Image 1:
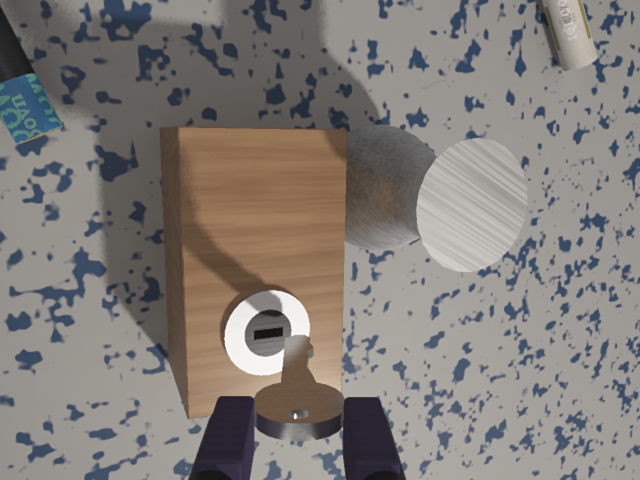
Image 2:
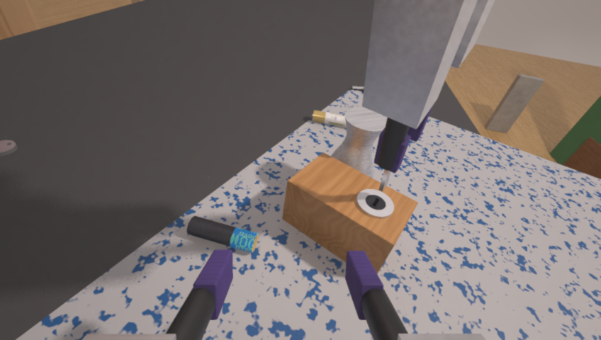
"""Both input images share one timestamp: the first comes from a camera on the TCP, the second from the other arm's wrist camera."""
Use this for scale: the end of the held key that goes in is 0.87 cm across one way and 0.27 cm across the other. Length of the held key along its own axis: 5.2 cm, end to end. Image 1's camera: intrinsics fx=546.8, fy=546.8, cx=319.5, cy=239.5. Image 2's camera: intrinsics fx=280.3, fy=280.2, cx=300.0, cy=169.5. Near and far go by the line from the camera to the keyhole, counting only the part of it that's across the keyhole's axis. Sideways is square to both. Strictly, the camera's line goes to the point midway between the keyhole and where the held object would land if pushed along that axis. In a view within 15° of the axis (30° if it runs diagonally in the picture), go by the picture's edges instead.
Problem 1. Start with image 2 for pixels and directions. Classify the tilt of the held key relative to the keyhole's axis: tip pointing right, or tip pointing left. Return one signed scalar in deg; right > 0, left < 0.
+4
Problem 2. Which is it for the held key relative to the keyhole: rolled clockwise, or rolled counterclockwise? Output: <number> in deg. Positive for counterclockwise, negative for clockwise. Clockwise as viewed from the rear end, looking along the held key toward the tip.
-1
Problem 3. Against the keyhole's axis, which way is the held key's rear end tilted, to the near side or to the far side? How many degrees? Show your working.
If it were straight, the held key would be seen about 51° from end-on
It's seen about 31° from end-on
Its rear end leans 51 - 31 = 20° to the near side, so its tip points to the far side
=> Near side, 20°
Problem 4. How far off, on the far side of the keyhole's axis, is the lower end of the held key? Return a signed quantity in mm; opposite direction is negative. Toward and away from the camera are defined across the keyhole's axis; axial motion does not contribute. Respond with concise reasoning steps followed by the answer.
Image 2: tip at [382, 188], keyhole at [375, 202]
Image 1: tip at [300, 338], keyhole at [268, 333]
Let g be the gap along the axis, d the offset away from image 2's camera, and s the offset to the right in image 2
s ≈ 0.7 mm
In image 2 it looks 10.9 mm out along the axis: 0.75 g + 0.66 d = 10.9
In image 1 it looks 5.8 mm across the axis (right is positive): 0.87 d - 0.5 s = 5.8
Solving: g = 8.3 mm, d = 7.1 mm
=> +7.1
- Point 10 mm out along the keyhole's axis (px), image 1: [278, 345]
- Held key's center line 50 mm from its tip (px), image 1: [298, 426]
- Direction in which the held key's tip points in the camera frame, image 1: [-0.03, -0.17, 0.99]
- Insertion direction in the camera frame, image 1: [-0.38, -0.18, 0.91]
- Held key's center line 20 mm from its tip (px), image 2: [387, 172]
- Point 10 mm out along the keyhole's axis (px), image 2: [380, 192]
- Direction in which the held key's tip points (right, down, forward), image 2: [0.09, 0.55, 0.83]
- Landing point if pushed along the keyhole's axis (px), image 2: [379, 196]
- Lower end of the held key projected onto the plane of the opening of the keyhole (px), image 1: [291, 329]
